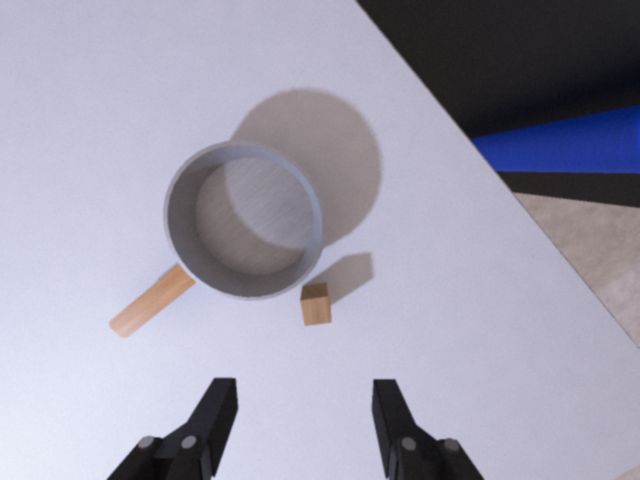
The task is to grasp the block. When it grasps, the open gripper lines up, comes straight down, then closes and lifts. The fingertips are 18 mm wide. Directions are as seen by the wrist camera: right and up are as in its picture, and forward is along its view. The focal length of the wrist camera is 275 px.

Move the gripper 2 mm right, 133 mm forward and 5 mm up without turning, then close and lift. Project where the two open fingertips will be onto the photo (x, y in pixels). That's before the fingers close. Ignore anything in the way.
(280, 311) and (348, 311)

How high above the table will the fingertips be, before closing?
18 mm

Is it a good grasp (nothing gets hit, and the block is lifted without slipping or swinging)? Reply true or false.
true
